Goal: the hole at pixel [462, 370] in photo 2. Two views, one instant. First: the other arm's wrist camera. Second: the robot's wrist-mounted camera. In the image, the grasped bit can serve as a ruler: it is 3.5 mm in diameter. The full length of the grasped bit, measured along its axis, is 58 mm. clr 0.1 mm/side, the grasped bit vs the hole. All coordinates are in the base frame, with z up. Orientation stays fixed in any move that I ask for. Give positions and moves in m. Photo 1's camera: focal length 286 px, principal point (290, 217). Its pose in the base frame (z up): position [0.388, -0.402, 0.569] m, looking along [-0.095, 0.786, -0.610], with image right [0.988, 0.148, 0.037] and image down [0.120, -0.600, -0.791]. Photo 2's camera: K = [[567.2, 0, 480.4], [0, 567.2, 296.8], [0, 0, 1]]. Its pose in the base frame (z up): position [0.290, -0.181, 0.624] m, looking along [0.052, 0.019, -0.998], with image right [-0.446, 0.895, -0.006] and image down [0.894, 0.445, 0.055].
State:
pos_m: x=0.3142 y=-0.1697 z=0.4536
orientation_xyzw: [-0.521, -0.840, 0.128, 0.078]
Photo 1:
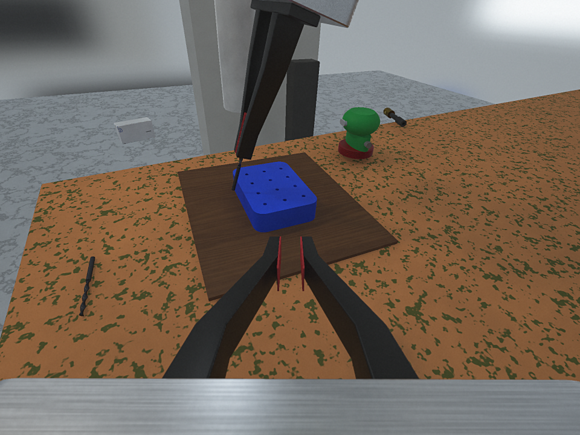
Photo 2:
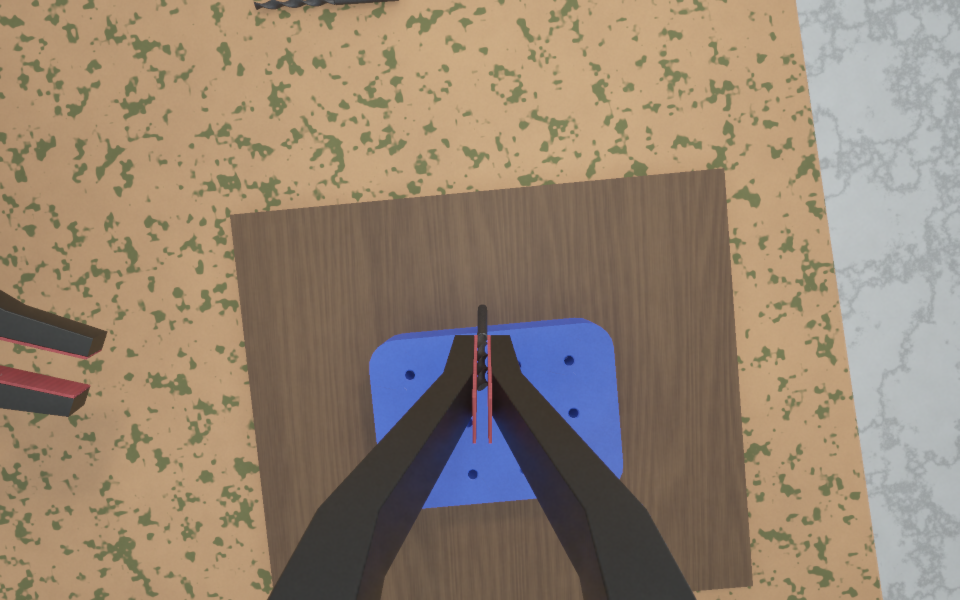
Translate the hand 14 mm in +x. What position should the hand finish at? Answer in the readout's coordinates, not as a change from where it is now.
x=0.3282 y=-0.1697 z=0.4536
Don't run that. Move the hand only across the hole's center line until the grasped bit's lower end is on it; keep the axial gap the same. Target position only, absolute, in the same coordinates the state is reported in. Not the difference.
x=0.3384 y=-0.1658 z=0.4536
